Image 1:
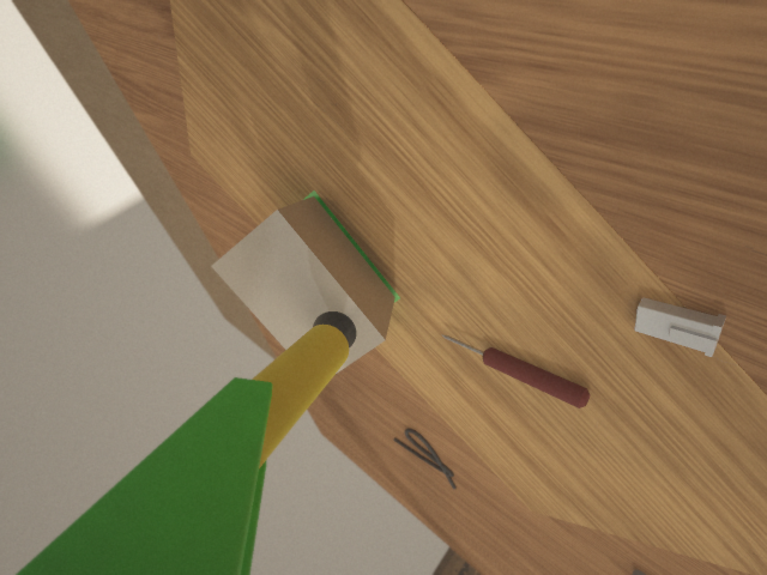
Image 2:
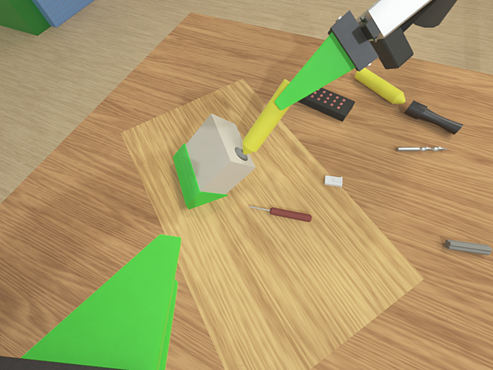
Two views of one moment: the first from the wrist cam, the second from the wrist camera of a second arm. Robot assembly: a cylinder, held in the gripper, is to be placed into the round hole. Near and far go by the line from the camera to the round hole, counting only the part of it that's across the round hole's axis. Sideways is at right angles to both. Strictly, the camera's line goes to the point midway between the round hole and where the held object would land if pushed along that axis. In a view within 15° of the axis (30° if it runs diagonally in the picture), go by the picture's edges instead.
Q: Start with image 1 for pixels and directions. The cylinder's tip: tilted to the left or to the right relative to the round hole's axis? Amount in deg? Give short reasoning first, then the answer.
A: Tip at [337, 335]
50 mm back along its center line: [287, 386]
If it were straight, that would be at [309, 392]
The difference has a component of 21.4 px to the left
At about 2.69 px/mm, that's 21.4 / 2.69 = 8.0 mm
Its tail end leans asin(8.0 / 50) = 9° that way, so its tip points to the right
Answer: right, 9°
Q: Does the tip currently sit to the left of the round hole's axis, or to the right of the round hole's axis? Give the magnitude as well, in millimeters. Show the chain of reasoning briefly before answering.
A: Tip at [337, 335], round hole at [334, 332]
Gap along the axis ≈ 3.6 mm
Pushed straight in, it lands at [338, 332]
Its miss has a component of 4.2 px to the right
Scale that way ≈ 2.03 px/mm
Offset = 4.2 / 2.03 = 2.1 mm
Answer: right, 2.1 mm
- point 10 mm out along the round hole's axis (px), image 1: [329, 340]
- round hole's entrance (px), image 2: [241, 154]
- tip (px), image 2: [244, 153]
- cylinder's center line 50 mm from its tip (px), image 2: [267, 121]
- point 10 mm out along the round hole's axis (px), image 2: [246, 148]
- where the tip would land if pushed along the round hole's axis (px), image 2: [242, 155]
